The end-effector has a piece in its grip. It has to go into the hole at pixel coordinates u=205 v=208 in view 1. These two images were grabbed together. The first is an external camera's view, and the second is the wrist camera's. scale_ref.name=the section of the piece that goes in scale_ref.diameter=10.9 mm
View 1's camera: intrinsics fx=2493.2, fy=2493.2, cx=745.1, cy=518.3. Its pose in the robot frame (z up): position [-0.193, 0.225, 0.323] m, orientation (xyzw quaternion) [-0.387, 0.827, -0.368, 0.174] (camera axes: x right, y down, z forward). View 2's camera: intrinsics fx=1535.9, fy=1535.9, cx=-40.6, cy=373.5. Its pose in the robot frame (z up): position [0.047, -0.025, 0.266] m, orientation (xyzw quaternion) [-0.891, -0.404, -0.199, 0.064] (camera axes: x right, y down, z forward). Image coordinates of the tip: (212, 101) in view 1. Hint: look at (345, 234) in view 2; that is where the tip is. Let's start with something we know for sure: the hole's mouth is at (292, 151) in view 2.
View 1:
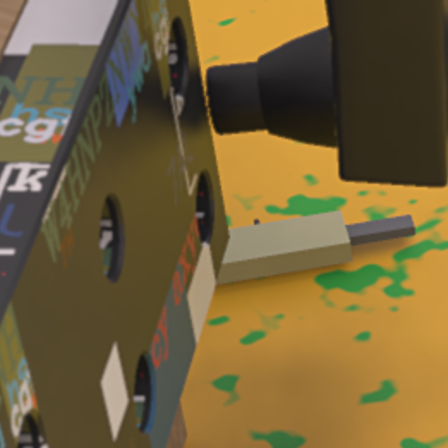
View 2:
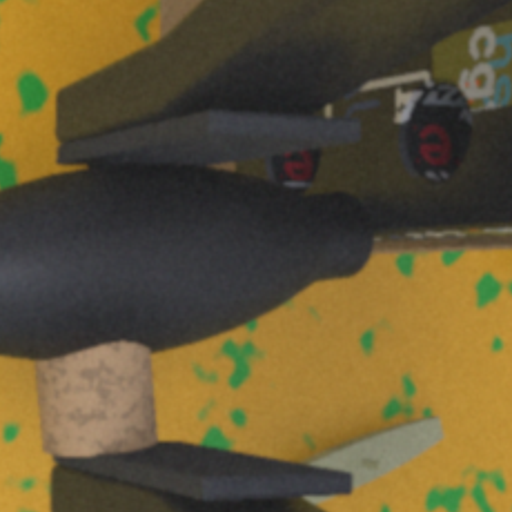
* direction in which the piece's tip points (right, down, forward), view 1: [-0.99, 0.11, -0.03]
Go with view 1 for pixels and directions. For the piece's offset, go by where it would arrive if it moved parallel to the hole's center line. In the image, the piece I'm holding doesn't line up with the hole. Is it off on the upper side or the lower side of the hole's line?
upper
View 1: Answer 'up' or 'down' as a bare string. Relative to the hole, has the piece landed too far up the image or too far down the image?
up
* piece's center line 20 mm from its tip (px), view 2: (217, 249)
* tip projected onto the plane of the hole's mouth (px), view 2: (350, 234)
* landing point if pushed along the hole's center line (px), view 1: (207, 101)
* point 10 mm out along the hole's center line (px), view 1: (268, 208)
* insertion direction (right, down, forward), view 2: [0.91, -0.01, 0.41]
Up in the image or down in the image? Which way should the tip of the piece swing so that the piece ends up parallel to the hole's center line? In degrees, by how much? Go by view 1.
7° up
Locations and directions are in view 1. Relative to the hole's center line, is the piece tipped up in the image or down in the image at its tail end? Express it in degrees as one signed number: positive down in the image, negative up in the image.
-7
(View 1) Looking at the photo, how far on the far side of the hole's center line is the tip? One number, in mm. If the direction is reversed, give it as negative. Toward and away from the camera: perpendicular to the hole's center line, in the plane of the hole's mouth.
2.6
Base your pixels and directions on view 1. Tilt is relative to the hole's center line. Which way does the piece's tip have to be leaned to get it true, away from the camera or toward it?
Away
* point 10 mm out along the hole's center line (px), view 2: (229, 147)
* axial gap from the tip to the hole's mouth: 0.8 mm
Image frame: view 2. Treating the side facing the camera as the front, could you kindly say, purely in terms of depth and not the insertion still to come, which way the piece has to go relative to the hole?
Toward the back
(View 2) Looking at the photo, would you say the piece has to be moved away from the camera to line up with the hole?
Yes
